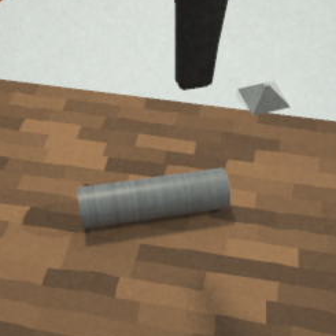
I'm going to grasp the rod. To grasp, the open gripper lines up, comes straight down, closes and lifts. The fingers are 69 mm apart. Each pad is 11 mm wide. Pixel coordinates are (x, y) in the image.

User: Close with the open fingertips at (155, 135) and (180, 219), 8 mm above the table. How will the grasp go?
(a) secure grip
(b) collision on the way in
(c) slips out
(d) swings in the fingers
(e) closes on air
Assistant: a
